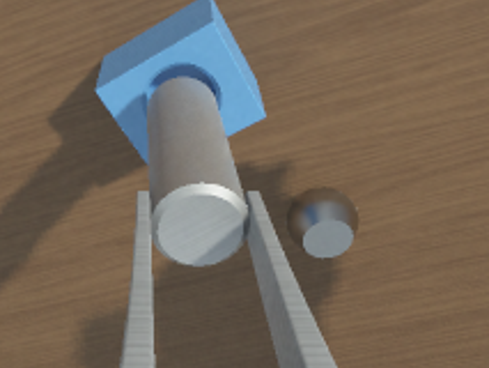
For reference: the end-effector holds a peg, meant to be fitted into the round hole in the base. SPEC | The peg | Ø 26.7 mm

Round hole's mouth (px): [181, 101]
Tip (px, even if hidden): [181, 109]
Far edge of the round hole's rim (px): [181, 132]
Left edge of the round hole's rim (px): [146, 102]
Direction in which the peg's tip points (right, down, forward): [0.00, -0.54, 0.84]
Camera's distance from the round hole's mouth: 24.2 cm
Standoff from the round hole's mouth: 12.1 mm
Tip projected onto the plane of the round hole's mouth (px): [181, 95]
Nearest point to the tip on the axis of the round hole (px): [181, 115]
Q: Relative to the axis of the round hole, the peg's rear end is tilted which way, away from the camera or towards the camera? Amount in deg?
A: Towards, 3.7°
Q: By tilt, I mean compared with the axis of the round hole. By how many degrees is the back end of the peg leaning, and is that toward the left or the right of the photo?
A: 3.2°, toward the right.
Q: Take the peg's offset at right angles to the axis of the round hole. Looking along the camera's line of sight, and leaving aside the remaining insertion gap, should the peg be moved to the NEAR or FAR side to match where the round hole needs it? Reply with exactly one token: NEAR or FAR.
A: FAR
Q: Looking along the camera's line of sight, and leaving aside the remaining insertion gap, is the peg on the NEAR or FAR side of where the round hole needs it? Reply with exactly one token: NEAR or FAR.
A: NEAR
